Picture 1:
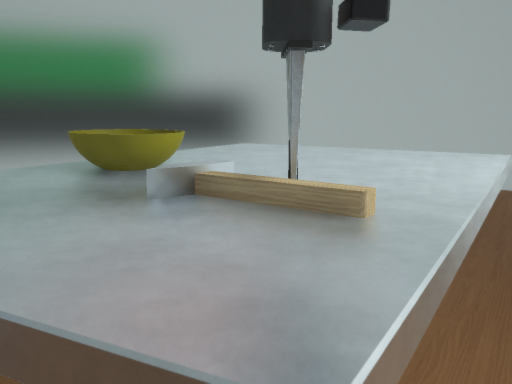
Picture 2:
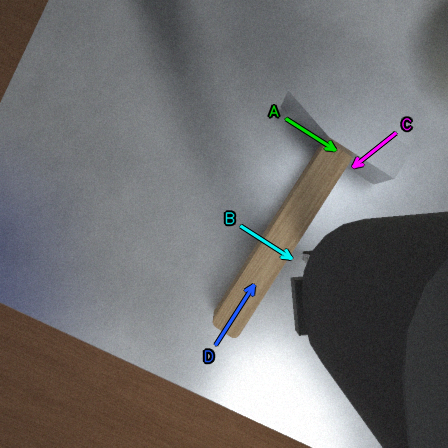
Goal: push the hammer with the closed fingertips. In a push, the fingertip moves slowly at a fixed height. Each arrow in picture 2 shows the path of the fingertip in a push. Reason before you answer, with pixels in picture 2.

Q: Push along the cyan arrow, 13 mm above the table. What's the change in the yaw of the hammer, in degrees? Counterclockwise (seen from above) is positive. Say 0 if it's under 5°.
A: Center of mass: (341, 150)
Path: (241, 226) to (290, 258)
Looking along the push, its line passes 103 mm right of the center of mass.
Pushing on the right turns it counterclockwise.
Answer: 18
